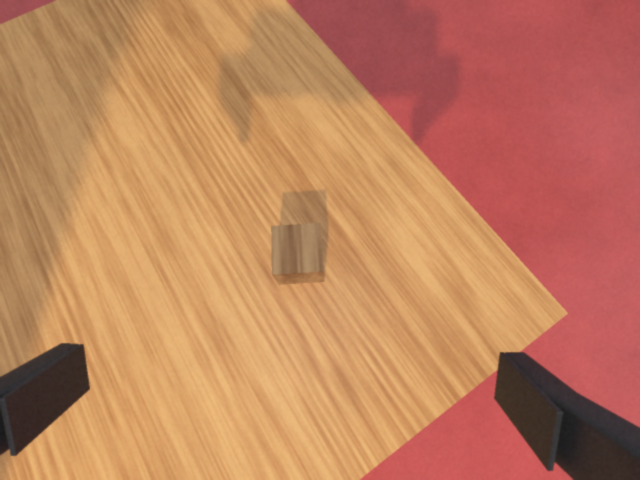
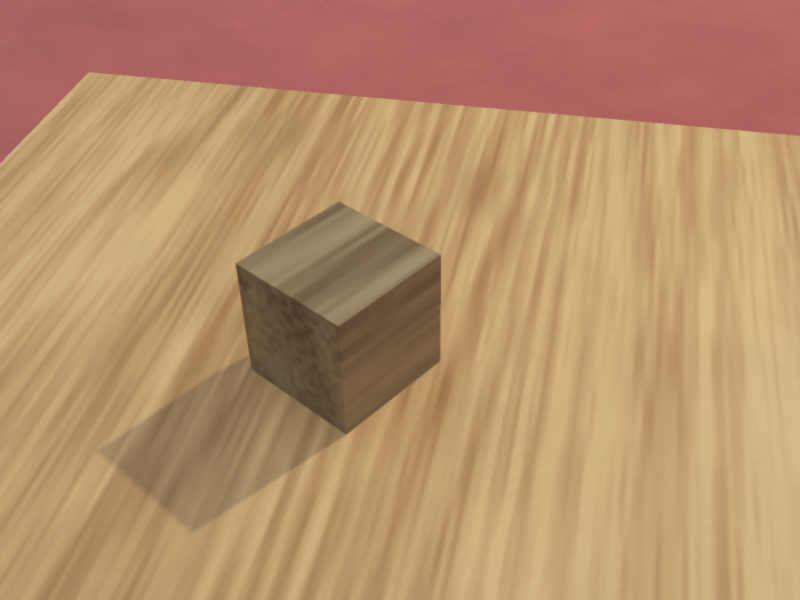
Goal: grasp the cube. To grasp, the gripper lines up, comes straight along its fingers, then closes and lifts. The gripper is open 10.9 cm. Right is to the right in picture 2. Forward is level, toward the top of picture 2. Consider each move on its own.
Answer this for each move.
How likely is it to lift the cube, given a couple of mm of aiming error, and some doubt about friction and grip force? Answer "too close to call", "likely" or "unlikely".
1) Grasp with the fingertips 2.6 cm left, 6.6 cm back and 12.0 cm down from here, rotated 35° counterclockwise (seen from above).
likely
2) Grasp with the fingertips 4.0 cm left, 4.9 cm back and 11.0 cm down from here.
likely
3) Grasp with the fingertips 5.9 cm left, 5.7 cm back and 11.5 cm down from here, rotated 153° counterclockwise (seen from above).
unlikely
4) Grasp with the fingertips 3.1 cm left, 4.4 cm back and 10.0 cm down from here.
too close to call
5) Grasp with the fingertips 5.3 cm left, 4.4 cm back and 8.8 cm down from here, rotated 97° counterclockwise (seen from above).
unlikely
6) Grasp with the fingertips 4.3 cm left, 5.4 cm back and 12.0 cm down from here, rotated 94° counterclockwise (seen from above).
likely
